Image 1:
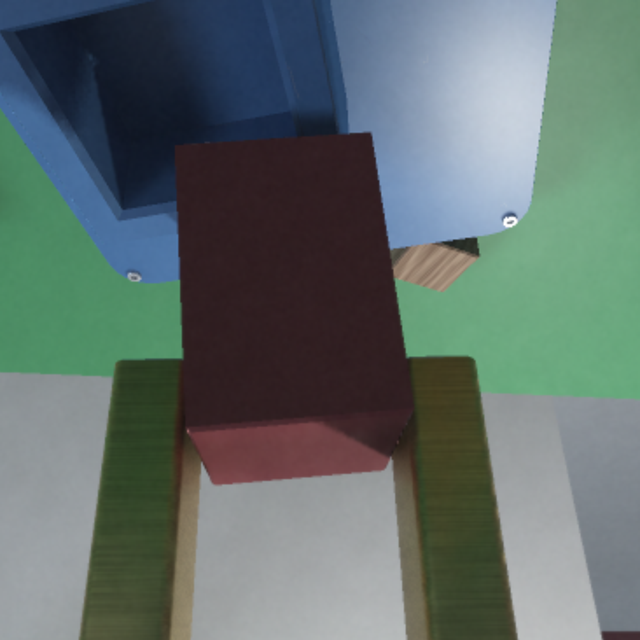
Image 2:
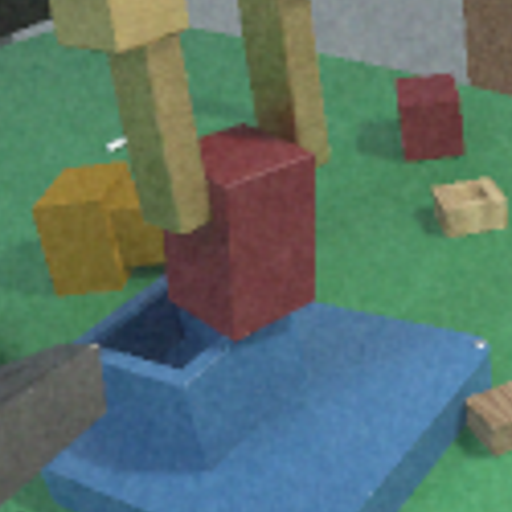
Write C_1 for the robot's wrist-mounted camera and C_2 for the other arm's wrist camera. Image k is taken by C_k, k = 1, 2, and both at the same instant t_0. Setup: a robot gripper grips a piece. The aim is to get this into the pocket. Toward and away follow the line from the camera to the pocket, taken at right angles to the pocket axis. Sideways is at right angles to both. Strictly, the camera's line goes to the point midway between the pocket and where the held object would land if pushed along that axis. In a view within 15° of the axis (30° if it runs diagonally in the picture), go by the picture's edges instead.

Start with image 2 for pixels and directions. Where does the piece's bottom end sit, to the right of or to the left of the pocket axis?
right
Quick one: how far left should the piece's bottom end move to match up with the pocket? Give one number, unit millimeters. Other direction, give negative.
23
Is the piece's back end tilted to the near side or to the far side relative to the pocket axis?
near side
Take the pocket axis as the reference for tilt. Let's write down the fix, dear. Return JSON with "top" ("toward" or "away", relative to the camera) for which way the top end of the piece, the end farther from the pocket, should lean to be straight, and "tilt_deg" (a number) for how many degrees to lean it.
{"top": "away", "tilt_deg": 4}
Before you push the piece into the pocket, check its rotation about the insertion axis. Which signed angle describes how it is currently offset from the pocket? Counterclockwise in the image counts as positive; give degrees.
-12°
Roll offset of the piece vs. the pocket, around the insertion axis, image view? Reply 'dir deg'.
cw 12
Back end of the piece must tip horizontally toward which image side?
Left
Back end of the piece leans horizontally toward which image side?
Right
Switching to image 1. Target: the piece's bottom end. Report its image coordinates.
(275, 198)
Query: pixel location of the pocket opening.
(177, 119)
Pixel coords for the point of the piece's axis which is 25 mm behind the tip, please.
(286, 310)
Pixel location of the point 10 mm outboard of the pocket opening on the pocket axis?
(173, 159)
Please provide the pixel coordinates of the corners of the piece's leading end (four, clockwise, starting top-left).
(178, 144), (366, 132), (352, 240), (203, 251)
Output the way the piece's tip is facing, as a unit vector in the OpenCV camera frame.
[-0.09, -0.94, 0.33]
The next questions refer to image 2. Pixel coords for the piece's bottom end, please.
(241, 301)
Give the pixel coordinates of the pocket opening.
(175, 322)
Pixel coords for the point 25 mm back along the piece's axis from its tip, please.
(238, 233)
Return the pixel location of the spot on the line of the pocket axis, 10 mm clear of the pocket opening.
(168, 295)
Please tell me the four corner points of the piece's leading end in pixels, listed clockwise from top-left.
(171, 300), (247, 265), (312, 302), (235, 342)
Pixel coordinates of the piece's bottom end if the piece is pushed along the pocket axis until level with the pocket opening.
(243, 311)
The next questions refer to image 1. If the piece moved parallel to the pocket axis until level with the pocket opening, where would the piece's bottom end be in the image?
(276, 184)
